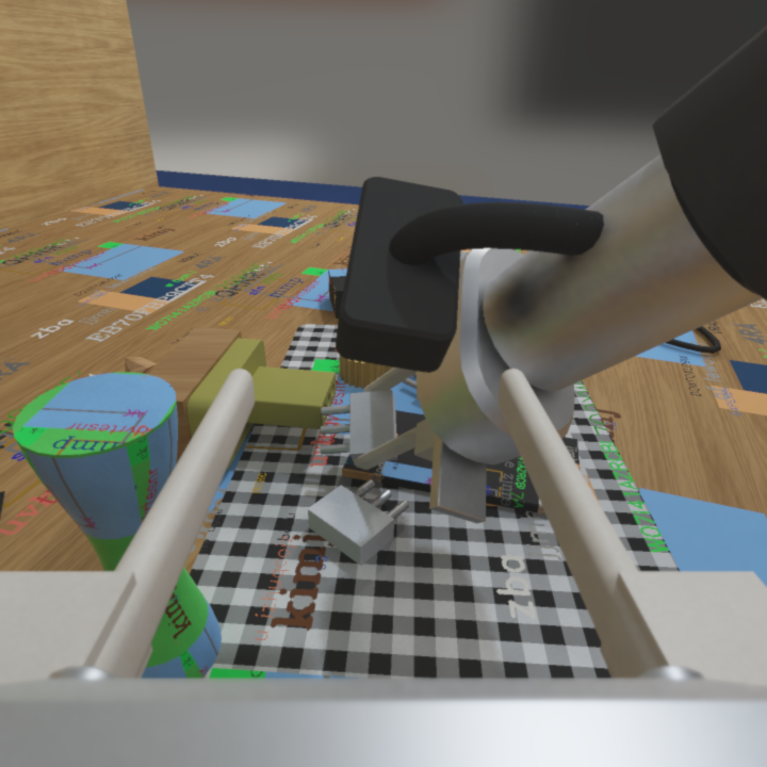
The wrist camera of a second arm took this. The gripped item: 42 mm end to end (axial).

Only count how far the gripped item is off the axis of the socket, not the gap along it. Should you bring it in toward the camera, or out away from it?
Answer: Out away from it
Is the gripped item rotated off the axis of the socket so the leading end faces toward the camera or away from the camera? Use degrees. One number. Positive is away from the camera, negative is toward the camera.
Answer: 1
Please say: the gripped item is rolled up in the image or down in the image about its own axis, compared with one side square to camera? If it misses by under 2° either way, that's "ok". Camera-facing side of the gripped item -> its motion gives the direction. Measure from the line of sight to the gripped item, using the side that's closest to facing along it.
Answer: Up
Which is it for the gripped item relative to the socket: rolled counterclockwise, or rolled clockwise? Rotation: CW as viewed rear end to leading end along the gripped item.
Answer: Counterclockwise
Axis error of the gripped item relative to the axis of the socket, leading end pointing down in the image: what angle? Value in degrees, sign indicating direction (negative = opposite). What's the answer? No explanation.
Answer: 10
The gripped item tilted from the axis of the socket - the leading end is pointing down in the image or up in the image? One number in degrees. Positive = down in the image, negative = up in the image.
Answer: 10
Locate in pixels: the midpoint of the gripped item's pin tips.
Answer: (321, 430)
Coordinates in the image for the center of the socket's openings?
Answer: (329, 399)
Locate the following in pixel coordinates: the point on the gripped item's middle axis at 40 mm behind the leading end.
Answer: (391, 424)
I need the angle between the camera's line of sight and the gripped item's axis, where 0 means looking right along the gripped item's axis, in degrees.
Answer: 77°
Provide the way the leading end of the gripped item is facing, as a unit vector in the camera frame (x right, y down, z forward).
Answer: [-0.99, 0.09, 0.11]
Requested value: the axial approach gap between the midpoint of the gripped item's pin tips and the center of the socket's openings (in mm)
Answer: 2.3 mm
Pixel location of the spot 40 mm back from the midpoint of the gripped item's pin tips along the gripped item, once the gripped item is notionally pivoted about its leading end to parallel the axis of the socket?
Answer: (392, 436)
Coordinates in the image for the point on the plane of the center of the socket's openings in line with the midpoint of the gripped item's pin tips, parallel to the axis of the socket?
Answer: (317, 430)
